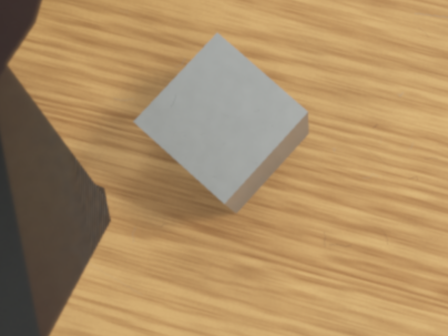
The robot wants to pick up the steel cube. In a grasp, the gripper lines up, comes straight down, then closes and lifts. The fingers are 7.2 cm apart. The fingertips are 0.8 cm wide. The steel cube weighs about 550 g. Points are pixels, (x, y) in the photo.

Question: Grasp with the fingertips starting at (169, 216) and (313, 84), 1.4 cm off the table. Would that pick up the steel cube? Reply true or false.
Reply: true
